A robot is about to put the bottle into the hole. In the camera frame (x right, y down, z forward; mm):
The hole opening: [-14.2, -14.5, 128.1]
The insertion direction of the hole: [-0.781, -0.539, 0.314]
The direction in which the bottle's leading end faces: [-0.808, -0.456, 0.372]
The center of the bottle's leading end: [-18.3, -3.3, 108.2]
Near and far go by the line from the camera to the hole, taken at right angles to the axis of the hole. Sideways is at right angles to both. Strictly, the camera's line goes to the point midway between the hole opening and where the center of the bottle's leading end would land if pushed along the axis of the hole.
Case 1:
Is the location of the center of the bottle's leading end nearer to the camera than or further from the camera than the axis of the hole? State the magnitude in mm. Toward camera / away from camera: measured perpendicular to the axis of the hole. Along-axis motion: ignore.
Nearer, 17.7 mm

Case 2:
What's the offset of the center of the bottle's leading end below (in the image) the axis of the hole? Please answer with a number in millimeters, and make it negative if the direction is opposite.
11.9

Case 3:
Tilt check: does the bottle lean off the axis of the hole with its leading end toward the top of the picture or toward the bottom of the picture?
Down

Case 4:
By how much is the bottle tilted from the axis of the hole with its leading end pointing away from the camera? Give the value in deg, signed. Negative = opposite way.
3.7
